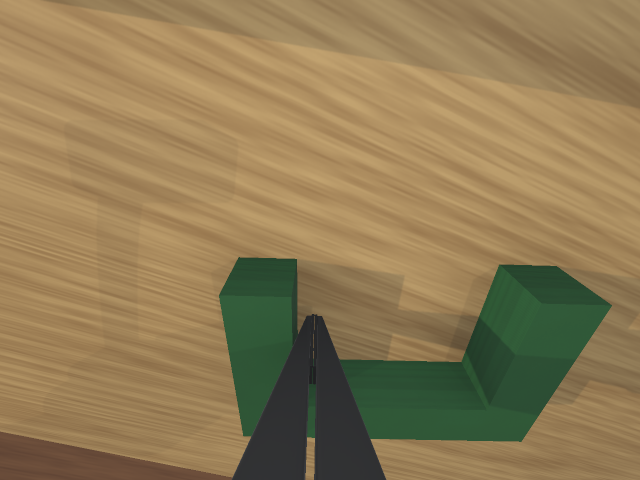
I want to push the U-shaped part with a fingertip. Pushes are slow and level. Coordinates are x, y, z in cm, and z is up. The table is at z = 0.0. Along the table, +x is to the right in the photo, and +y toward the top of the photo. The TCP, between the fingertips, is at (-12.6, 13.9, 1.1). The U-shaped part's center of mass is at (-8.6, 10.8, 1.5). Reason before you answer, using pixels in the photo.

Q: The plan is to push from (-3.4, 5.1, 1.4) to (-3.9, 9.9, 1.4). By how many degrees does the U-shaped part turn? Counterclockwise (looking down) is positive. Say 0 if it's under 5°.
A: Center of mass: (387, 371)
Path: (458, 430) to (468, 382)
Looking along the push, its line passes 4.5 cm right of the center of mass.
Pushing on the right turns it counterclockwise.
Answer: 18
